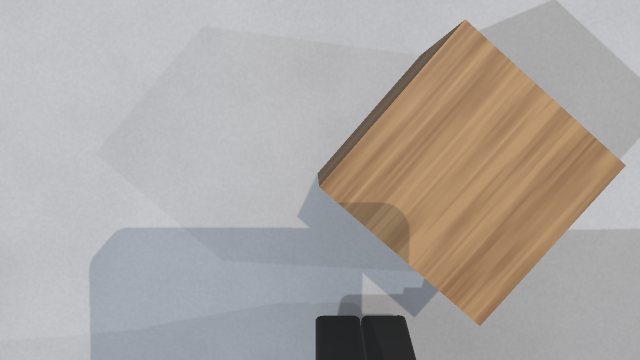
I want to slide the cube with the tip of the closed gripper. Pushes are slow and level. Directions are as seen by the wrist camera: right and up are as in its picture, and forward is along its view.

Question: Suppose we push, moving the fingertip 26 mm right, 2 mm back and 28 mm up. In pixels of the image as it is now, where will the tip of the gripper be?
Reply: [480, 210]

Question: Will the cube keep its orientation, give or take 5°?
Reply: No
